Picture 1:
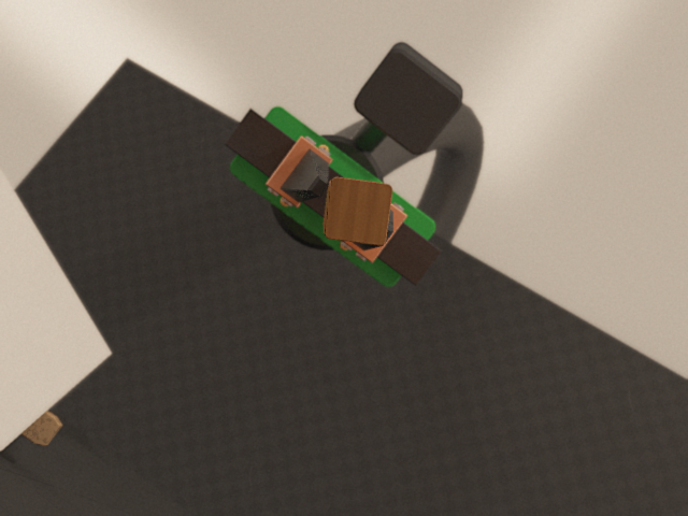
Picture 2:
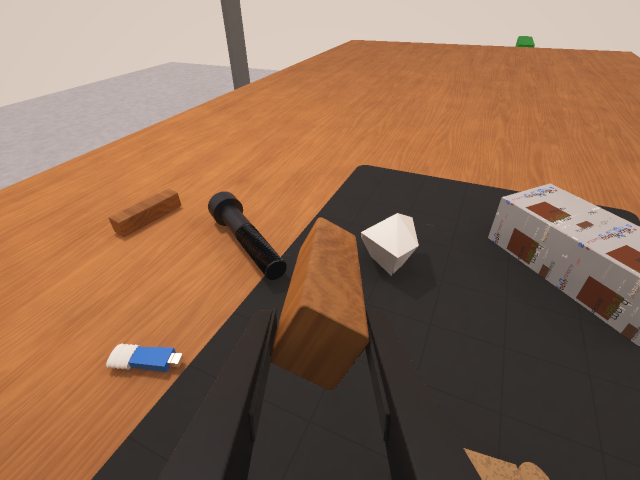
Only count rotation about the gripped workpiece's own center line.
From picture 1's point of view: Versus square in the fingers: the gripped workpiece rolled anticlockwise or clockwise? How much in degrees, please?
29° anticlockwise
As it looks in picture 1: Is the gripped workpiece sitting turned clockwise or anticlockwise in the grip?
anticlockwise
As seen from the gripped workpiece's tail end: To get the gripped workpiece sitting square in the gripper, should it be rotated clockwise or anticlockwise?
anticlockwise
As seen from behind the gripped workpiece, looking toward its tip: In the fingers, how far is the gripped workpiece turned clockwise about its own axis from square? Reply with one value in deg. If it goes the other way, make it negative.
29
